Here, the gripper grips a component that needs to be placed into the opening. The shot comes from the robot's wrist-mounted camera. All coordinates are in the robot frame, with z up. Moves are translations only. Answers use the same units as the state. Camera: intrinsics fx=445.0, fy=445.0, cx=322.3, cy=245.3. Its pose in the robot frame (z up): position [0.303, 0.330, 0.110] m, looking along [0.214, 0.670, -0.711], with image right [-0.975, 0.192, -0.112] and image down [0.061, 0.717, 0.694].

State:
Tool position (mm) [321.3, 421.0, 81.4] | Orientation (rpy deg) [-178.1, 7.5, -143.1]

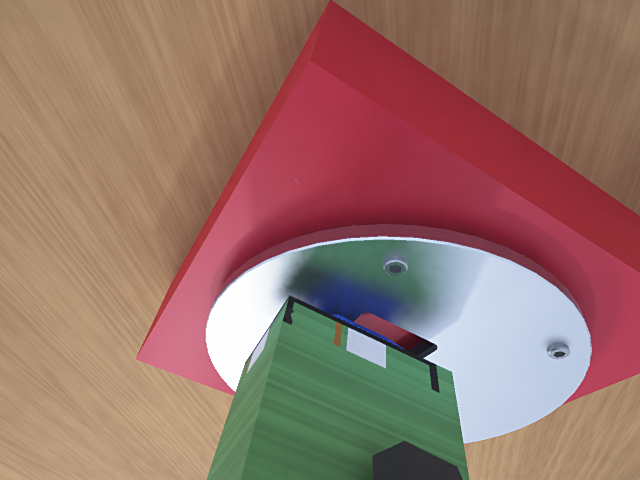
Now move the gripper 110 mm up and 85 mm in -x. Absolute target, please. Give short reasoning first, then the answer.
Now at [321.3, 421.0, 81.4]
Move by [-85.0, 0.0, 110.0]
x: 321.3 - 85.0 = 236.3
y: 421.0 + 0.0 = 421.0
z: 81.4 + 110.0 = 191.4
=> [236.3, 421.0, 191.4]
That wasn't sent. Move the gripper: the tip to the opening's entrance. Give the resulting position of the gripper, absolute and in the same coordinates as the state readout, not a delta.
[314.5, 427.0, 79.3]
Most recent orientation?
[-178.1, 7.5, -143.1]
